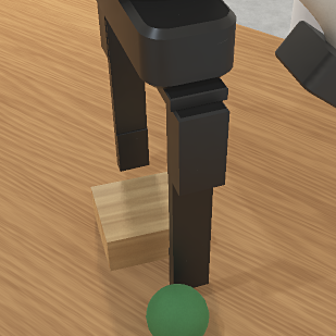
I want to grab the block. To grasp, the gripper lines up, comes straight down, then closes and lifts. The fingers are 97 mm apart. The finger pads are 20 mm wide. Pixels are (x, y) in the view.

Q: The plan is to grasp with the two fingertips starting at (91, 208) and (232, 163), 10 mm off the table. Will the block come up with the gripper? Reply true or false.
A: false
